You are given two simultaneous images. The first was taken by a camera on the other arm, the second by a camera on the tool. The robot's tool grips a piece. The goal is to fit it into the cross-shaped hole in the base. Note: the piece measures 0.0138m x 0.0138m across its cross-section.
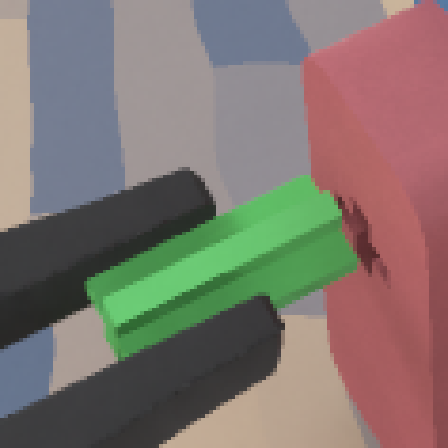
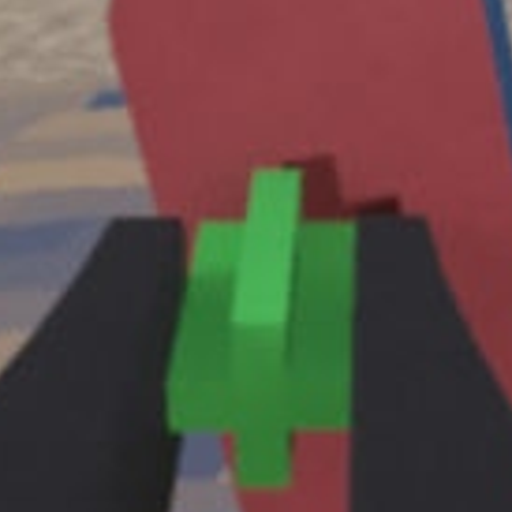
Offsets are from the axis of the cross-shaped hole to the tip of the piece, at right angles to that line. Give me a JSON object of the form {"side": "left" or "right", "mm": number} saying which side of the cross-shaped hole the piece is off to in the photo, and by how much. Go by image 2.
{"side": "left", "mm": 4.0}
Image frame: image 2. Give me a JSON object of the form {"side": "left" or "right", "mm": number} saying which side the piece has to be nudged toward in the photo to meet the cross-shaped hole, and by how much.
{"side": "right", "mm": 4.0}
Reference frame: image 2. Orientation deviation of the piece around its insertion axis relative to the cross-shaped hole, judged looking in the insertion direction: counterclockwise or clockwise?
clockwise
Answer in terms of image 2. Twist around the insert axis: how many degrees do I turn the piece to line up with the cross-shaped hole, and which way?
12°, counterclockwise
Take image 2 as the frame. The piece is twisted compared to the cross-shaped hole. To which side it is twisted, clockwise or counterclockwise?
Clockwise
